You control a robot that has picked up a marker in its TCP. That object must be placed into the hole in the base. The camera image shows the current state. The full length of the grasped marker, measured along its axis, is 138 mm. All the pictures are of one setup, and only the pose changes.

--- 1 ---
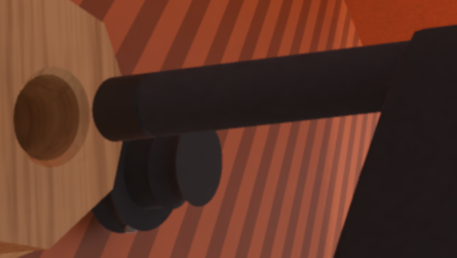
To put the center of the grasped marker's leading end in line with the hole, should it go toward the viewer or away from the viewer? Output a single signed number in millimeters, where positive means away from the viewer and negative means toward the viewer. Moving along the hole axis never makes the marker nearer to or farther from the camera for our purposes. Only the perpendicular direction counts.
0.0
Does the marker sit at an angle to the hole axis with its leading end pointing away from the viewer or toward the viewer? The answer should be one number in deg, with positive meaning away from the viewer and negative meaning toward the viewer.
0.0
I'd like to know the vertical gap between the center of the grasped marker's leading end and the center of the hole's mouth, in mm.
17.5 mm

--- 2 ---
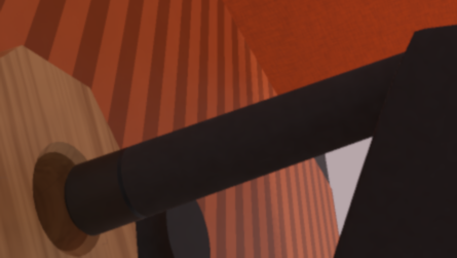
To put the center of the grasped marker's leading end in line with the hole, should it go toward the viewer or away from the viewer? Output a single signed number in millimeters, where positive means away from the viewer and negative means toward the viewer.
-1.7
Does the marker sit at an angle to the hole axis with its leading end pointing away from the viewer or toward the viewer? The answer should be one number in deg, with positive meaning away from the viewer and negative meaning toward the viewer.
0.0
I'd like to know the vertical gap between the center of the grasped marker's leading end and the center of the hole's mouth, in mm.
1.8 mm

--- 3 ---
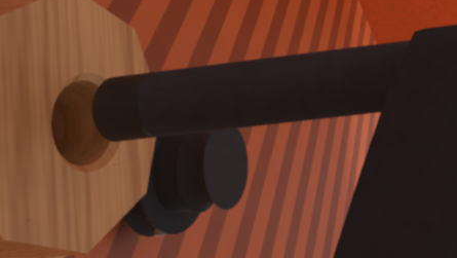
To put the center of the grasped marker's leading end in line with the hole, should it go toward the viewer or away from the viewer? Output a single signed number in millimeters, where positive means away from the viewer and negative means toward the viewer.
2.9
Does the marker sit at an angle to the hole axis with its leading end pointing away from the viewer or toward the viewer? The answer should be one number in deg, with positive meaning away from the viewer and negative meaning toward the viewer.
-1.0
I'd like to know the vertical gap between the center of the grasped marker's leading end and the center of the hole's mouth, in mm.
9.3 mm

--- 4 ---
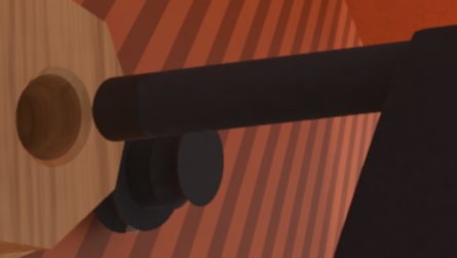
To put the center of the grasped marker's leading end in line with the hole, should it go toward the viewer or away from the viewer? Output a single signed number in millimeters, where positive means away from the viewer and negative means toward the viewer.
-0.2
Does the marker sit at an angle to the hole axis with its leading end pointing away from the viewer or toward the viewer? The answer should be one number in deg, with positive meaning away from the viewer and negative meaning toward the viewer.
0.0
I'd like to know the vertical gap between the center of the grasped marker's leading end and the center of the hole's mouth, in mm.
16.6 mm

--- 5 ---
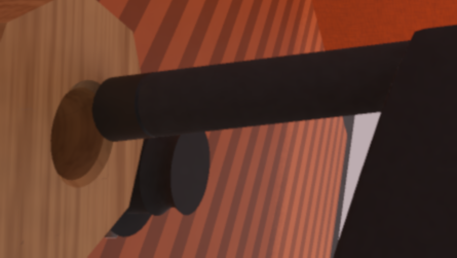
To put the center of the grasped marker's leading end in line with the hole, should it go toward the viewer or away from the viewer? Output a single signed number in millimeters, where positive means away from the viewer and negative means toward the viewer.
-7.1
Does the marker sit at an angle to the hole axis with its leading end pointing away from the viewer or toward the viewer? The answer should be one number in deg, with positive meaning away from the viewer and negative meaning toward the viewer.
7.0
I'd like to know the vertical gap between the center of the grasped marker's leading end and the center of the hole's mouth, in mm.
2.6 mm

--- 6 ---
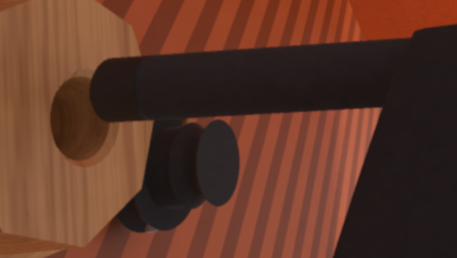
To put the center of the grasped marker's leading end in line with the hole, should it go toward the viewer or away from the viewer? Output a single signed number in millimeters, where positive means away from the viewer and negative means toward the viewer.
5.4
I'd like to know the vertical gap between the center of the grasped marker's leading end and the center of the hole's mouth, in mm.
11.2 mm

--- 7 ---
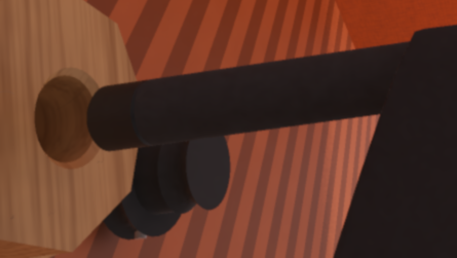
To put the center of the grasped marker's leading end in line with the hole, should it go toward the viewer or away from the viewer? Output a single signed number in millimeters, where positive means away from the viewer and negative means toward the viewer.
1.3
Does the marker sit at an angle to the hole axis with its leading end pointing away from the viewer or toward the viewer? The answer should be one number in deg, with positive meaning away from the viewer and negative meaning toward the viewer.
-0.1
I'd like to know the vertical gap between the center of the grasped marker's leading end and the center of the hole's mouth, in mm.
10.5 mm
